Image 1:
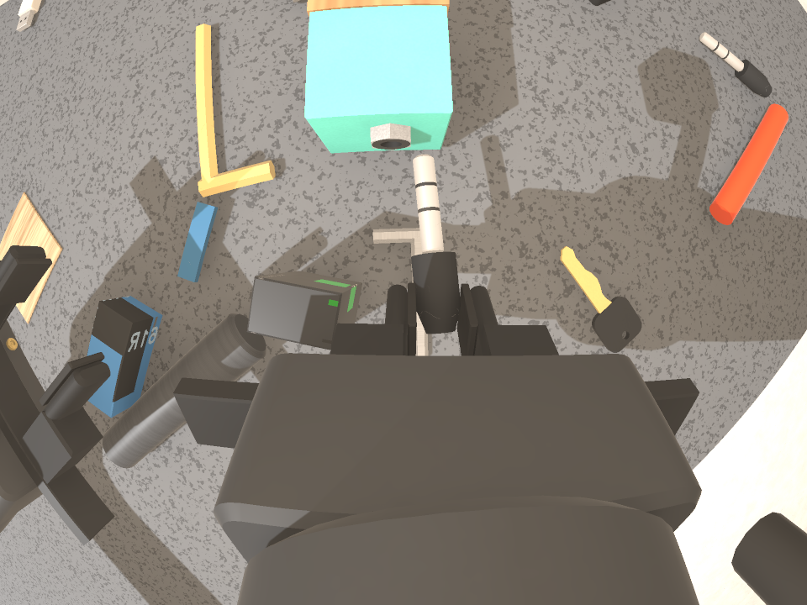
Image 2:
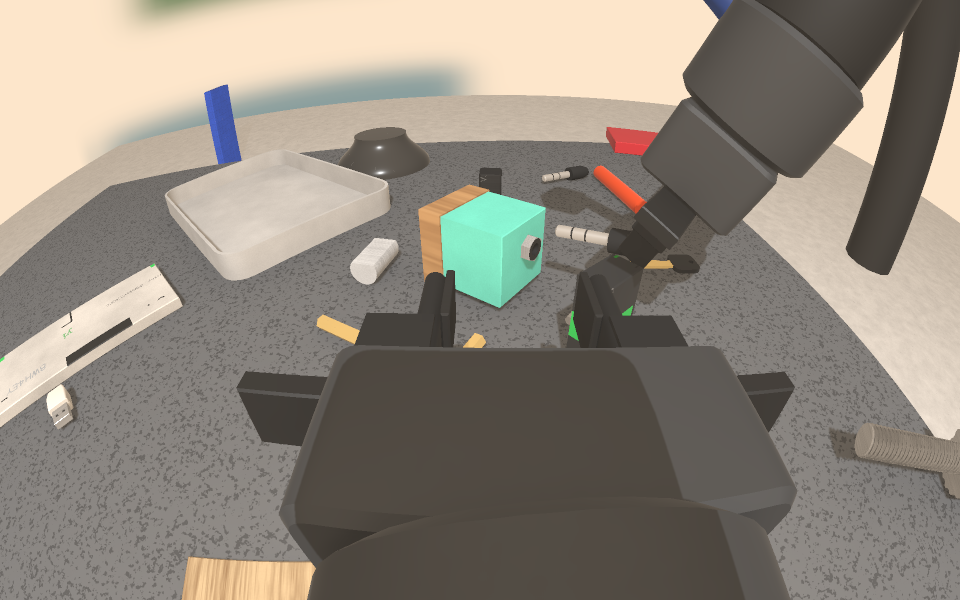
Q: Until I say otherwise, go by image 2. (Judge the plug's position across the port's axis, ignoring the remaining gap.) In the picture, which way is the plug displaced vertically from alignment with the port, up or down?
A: Up
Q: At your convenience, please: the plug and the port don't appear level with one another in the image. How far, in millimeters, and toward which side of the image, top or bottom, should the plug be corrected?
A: Toward the bottom, 13.2 mm
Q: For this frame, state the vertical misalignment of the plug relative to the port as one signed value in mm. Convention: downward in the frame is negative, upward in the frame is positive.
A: +13.2 mm
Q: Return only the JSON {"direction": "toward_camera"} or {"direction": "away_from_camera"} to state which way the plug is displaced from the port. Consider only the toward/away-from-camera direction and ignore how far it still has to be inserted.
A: {"direction": "away_from_camera"}
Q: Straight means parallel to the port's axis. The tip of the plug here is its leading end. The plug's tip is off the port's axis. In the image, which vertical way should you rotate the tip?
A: Up
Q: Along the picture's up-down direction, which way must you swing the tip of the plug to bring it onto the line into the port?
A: Upward
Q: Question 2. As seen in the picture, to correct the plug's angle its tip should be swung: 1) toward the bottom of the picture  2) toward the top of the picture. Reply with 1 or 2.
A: 2
